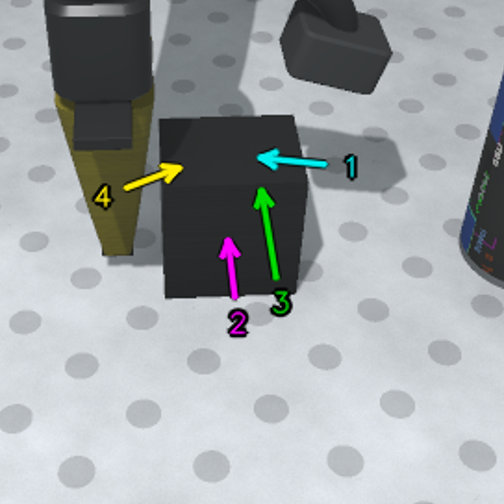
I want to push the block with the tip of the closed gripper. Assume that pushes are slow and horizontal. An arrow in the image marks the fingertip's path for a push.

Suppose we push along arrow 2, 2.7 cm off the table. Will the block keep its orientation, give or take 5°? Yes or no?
Yes
